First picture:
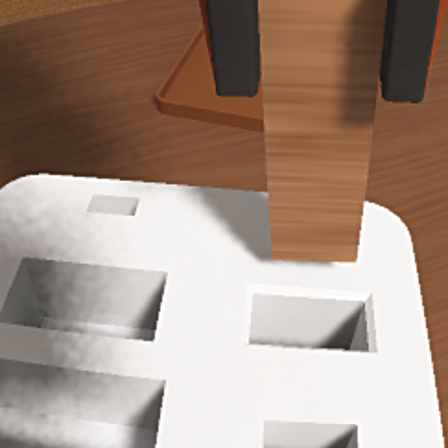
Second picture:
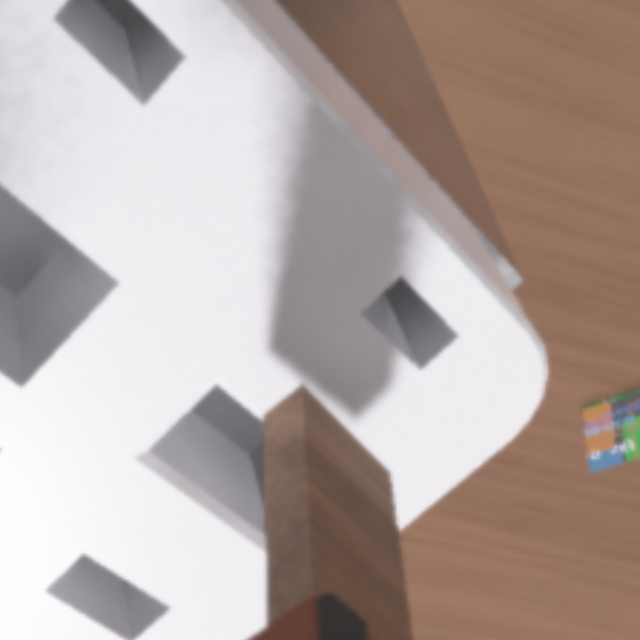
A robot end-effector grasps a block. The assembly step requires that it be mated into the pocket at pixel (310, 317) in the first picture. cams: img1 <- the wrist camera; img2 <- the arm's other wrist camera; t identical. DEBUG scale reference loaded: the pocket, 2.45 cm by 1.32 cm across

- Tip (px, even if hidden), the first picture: (314, 251)
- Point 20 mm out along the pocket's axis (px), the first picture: (323, 251)
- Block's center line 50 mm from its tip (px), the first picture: (321, 51)
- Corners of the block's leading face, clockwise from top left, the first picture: (277, 241), (352, 244), (352, 261), (276, 259)
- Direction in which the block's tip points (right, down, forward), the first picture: [-0.01, 0.65, 0.76]
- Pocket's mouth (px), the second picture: (247, 473)
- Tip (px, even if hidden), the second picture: (328, 440)
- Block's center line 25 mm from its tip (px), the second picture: (337, 568)
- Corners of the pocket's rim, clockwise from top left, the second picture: (148, 456), (217, 389), (341, 489), (274, 547)
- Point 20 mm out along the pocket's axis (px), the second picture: (272, 569)
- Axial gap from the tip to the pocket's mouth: 6 mm
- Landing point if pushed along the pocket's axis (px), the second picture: (318, 411)
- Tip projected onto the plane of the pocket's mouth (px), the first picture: (311, 271)
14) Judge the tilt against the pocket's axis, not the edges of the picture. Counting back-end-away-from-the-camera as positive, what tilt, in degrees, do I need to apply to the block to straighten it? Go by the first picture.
7 degrees
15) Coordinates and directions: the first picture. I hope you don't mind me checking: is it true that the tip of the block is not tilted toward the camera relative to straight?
Yes
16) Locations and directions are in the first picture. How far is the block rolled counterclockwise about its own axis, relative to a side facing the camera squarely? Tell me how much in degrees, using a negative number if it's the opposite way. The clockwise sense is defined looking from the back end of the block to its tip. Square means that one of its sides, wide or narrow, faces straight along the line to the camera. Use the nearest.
0
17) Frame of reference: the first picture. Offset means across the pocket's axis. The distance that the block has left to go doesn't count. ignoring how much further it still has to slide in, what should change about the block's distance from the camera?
make it closer
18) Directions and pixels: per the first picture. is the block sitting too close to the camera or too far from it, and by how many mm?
too far from the camera, 13 mm
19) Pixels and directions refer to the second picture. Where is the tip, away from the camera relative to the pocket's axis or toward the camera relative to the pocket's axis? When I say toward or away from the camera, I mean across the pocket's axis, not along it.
Toward
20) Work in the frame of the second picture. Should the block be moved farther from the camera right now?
Yes
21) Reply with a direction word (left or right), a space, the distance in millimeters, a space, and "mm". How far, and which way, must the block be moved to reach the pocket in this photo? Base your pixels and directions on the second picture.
left 11 mm
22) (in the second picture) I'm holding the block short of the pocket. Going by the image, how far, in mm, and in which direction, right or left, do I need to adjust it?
11 mm, left
